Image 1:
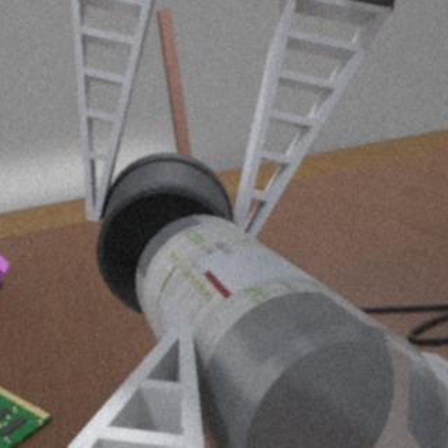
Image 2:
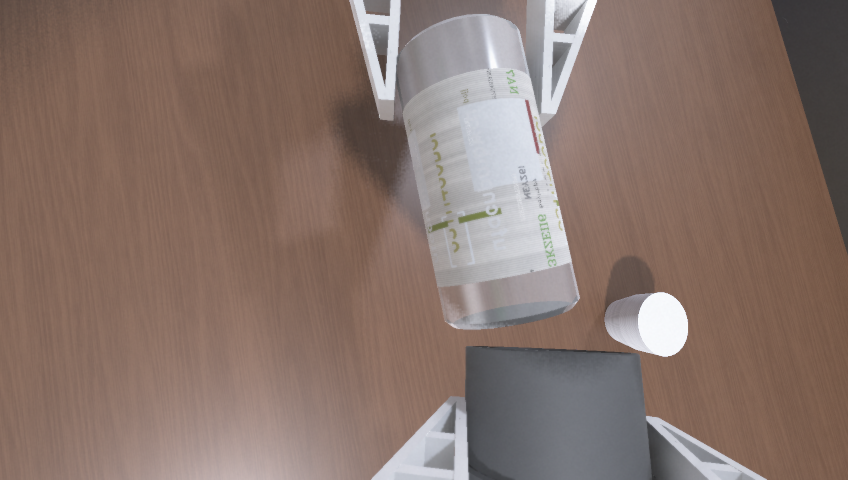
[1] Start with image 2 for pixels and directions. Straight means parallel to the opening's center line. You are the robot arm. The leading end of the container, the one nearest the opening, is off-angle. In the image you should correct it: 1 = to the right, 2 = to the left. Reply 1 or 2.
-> 2
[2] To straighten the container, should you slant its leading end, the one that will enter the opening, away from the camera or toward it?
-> toward
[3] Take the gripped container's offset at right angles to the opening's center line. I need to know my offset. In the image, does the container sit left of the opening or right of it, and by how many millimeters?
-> Left of it, 10 mm
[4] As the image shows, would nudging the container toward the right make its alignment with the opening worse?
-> No
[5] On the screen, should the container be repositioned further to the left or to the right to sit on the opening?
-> It should be repositioned further to the right.
